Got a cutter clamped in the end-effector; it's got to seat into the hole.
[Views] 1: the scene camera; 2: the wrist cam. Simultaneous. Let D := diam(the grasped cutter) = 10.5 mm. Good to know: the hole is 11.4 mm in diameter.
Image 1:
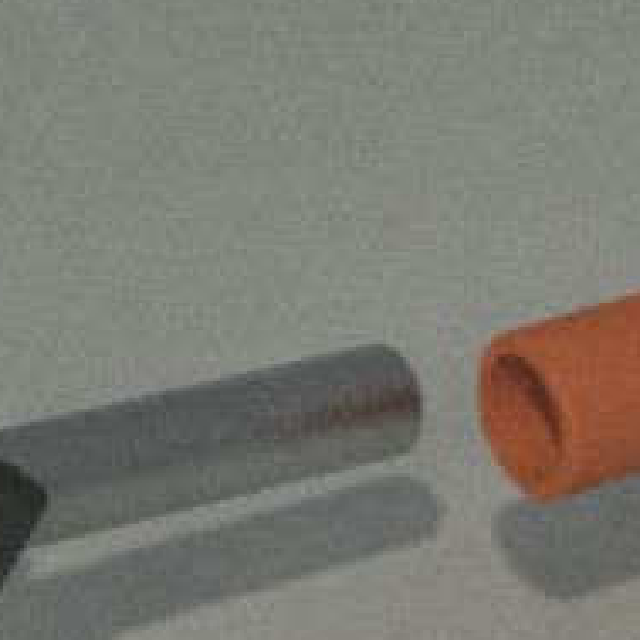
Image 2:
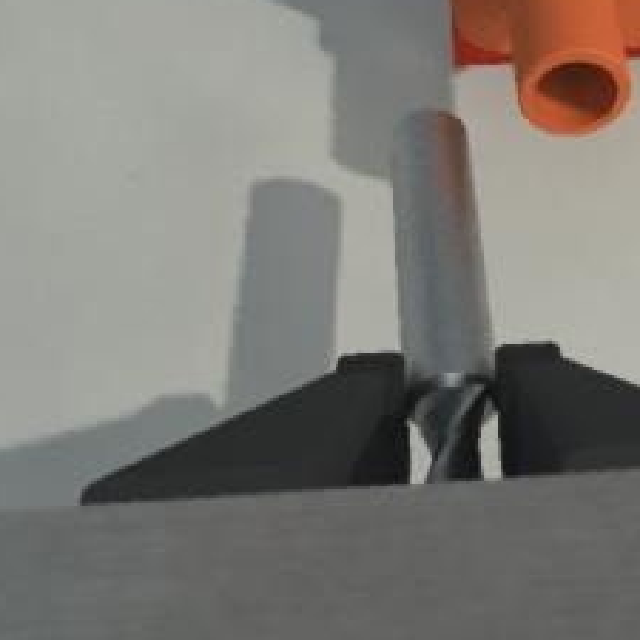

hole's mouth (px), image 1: x=522, y=418
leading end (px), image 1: x=398, y=396
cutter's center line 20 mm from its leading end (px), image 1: x=208, y=442
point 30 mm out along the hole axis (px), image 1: x=219, y=512
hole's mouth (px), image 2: x=574, y=95
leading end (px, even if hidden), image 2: x=428, y=135
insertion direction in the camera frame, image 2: [-0.09, -0.76, 0.64]
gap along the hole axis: 0 mm
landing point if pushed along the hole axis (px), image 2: x=428, y=133
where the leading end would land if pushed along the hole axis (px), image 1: x=402, y=395
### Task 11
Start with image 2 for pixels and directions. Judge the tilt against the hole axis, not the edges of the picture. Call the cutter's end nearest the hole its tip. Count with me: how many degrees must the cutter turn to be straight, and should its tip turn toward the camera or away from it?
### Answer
4 degrees, toward the camera.
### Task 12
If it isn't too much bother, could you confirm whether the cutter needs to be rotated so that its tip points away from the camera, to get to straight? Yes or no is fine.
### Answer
No
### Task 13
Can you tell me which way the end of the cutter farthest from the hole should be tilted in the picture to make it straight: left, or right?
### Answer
Left
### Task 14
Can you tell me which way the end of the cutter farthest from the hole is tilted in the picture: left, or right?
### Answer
Right
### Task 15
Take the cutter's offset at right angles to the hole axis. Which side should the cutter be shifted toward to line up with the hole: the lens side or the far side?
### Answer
the lens side
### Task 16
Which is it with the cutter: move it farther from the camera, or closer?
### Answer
Move it closer to the camera, 4 mm.
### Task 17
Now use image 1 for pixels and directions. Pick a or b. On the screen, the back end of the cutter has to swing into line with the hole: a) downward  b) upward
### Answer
a
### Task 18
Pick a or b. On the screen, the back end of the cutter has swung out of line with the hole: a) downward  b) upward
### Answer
b
